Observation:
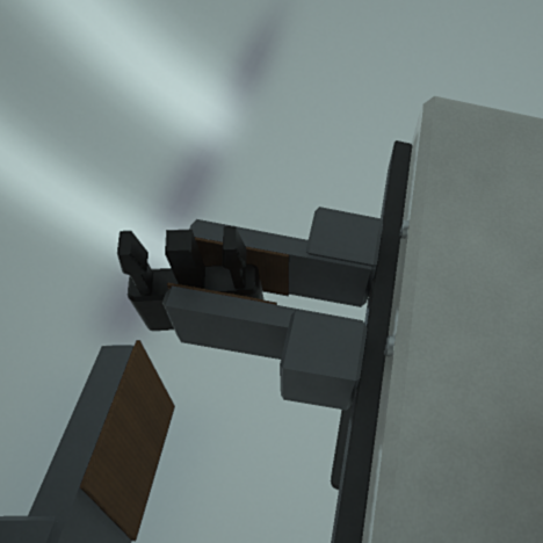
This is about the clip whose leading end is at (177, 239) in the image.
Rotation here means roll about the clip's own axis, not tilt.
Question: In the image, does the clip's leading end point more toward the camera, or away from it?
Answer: Toward
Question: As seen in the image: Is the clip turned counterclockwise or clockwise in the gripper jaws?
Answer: Counterclockwise
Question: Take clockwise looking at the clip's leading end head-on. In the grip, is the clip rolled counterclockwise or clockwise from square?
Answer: Counterclockwise
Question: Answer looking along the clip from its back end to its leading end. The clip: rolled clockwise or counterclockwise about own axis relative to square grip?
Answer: Clockwise
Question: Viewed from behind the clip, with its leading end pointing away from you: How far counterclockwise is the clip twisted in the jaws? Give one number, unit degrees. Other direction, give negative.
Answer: -14.4
